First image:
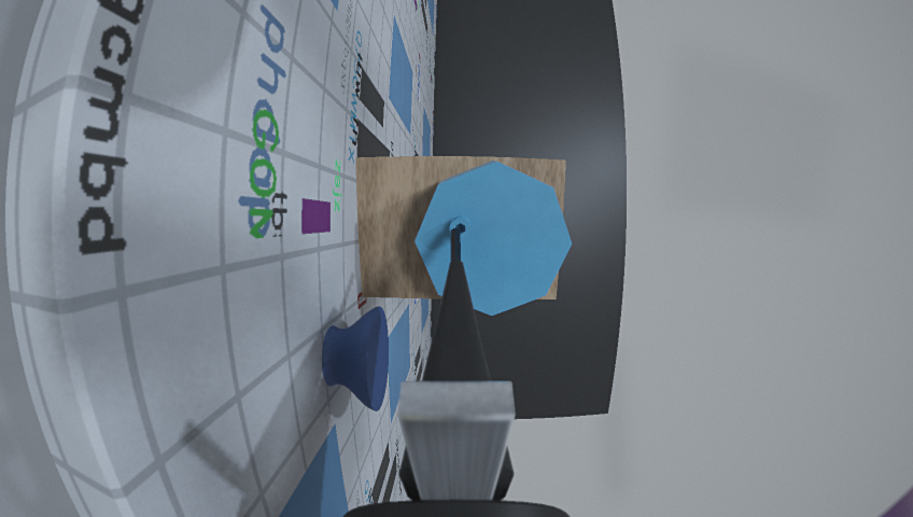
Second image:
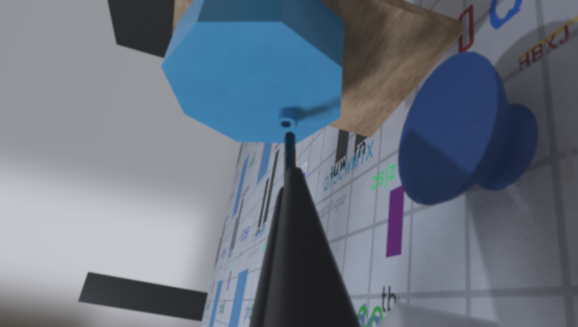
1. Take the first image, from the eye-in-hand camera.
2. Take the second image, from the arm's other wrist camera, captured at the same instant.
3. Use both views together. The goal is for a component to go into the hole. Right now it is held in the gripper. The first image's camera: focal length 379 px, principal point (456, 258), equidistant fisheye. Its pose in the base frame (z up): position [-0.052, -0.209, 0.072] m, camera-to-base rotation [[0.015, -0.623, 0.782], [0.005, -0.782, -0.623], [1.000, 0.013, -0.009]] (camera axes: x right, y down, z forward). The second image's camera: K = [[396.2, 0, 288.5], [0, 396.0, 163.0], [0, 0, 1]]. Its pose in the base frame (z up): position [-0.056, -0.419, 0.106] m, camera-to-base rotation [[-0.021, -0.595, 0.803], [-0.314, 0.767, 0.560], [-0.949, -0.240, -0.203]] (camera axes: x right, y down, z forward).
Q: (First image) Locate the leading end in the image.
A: (455, 231)

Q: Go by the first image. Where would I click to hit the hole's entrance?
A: (460, 228)

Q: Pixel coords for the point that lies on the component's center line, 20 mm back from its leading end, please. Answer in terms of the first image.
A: (455, 254)

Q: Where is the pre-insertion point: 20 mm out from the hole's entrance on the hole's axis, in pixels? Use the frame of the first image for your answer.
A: (460, 236)

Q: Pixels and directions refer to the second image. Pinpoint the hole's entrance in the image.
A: (286, 124)

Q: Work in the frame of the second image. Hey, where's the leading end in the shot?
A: (289, 135)

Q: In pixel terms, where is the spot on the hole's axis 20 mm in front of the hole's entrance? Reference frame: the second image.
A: (281, 158)

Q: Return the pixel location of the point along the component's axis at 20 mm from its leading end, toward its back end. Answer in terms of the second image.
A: (289, 159)

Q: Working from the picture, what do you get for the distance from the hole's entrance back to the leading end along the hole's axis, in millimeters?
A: 6 mm

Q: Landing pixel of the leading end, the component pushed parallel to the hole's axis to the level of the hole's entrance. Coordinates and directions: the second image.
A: (291, 125)

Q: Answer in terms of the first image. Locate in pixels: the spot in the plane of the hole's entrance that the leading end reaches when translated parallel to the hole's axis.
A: (455, 229)

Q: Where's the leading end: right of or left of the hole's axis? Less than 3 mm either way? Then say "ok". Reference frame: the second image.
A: ok

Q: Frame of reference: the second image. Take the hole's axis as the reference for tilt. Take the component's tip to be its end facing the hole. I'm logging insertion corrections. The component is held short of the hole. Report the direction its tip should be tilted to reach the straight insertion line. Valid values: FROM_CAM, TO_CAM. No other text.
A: TO_CAM

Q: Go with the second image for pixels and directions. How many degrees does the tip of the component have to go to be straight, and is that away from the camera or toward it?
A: 21°, toward the camera

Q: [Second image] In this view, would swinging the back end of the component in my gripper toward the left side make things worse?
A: No

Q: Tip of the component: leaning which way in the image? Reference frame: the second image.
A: Left

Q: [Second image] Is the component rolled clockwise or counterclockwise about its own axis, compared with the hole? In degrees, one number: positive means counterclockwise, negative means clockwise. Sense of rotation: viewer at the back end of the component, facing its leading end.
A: 0

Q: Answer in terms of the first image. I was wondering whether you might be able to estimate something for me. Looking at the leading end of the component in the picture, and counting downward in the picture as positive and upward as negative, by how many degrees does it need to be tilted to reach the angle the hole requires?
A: +22°

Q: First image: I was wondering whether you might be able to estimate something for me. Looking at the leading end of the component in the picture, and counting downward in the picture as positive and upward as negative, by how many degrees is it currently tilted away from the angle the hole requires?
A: -22°

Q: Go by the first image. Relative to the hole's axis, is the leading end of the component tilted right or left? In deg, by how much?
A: Left, 1 degree

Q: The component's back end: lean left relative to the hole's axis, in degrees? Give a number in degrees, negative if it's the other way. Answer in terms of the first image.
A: -1
